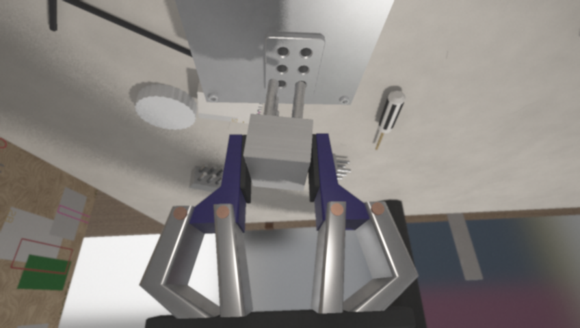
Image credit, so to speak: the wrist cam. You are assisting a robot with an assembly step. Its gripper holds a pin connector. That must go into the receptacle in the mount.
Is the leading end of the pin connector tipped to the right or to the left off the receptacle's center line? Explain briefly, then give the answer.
Leading end at (286, 99)
30 mm back along its center line: (279, 155)
If it were straight, that would be at (288, 153)
The difference has a component of 8.6 px to the left
At about 2.27 px/mm, that's 8.6 / 2.27 = 3.8 mm
Its tail end leans asin(3.8 / 30) = 7° that way, so its leading end points to the right
=> Right
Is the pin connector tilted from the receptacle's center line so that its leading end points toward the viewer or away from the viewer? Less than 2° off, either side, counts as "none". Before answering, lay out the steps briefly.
Leading end at (286, 99)
30 mm back along its center line: (279, 155)
If it were straight, that would be at (288, 153)
The difference has a component of 1.9 px away from the viewer
At about 1.06 px/mm, that's 1.9 / 1.06 = 1.8 mm
Its tail end leans asin(1.8 / 30) = 3° that way, so its leading end points toward the viewer
=> Toward
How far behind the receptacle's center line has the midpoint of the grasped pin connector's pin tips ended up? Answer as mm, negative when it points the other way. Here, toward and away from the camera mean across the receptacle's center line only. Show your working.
Leading end at (286, 99), receptacle at (292, 69)
Gap along the axis ≈ 27.4 mm
Pushed straight in, it lands at (285, 58)
Its miss has a component of 12.2 px toward the viewer
Scale that way ≈ 1.39 px/mm
Offset = 12.2 / 1.39 = 8.8 mm
=> -8.8
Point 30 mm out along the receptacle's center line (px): (294, 114)
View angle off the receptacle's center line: 46°
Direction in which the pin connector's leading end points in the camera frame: [0.09, -0.92, 0.38]
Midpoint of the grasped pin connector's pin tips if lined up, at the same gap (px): (294, 110)
